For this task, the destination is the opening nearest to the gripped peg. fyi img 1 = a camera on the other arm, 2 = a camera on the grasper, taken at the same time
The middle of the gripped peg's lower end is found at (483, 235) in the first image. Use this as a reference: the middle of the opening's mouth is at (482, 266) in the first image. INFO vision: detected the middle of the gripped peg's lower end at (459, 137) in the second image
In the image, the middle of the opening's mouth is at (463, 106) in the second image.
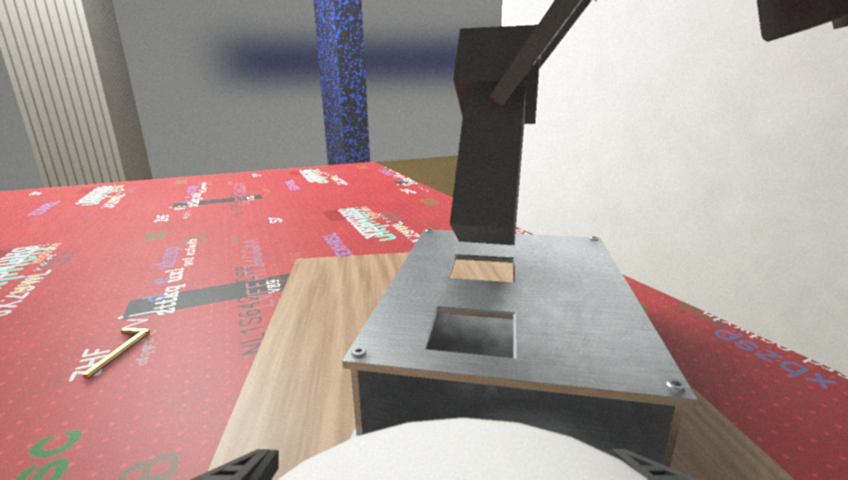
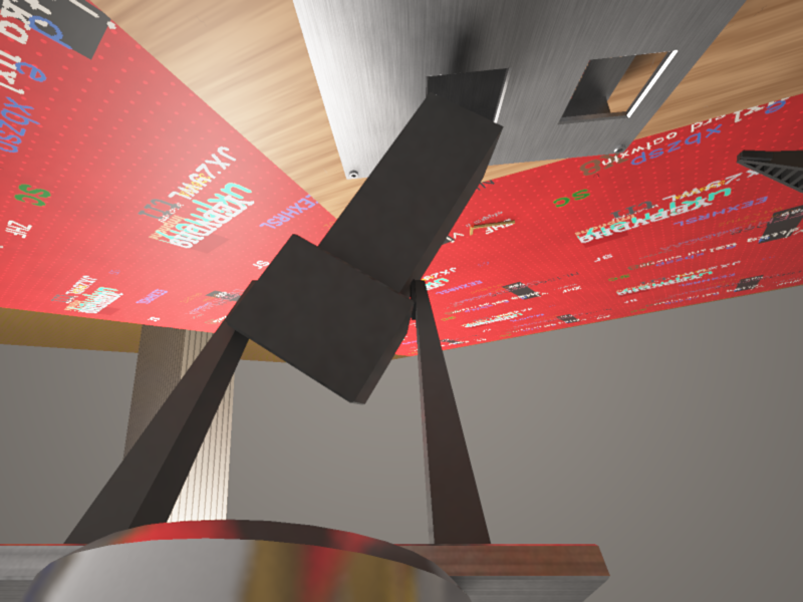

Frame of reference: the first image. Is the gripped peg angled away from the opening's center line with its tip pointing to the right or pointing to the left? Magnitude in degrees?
Left, 4 degrees
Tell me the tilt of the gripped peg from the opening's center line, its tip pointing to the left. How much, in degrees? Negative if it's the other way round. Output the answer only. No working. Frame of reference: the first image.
+4
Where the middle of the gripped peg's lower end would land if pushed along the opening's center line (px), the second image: (454, 107)
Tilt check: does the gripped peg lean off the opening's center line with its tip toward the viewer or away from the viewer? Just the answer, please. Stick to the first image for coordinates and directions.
Toward
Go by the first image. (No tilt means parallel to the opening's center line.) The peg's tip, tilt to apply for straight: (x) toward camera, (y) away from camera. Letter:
y
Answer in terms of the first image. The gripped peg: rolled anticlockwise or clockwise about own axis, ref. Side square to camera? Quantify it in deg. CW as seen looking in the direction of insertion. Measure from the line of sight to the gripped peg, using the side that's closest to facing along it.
Clockwise, 6 degrees
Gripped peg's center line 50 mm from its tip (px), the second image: (410, 211)
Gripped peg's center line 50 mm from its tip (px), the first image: (490, 164)
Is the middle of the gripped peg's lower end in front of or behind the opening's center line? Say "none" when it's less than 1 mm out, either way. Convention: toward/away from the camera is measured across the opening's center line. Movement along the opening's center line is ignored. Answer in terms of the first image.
Behind
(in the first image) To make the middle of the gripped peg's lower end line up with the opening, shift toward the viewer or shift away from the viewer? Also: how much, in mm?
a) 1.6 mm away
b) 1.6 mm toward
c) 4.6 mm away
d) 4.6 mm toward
d
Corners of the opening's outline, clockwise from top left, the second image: (428, 78), (509, 69), (492, 129), (426, 136)
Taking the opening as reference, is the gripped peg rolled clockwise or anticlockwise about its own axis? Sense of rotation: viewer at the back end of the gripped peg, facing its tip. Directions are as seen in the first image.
Clockwise
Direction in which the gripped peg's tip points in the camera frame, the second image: [0.51, -0.82, 0.26]
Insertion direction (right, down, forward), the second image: [-0.07, -0.95, 0.30]
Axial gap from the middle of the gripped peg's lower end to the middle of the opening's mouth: 19.5 mm
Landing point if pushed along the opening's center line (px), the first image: (482, 264)
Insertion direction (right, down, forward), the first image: [0.01, 0.94, 0.33]
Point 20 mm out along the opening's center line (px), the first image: (483, 237)
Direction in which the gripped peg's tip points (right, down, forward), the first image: [-0.13, 0.96, -0.25]
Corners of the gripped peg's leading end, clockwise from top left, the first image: (450, 225), (512, 228), (513, 245), (459, 241)
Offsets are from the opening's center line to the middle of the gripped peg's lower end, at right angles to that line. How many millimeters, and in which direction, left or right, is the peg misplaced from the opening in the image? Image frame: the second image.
4.5 mm, left
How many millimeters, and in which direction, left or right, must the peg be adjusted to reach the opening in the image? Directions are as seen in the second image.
4.5 mm, right
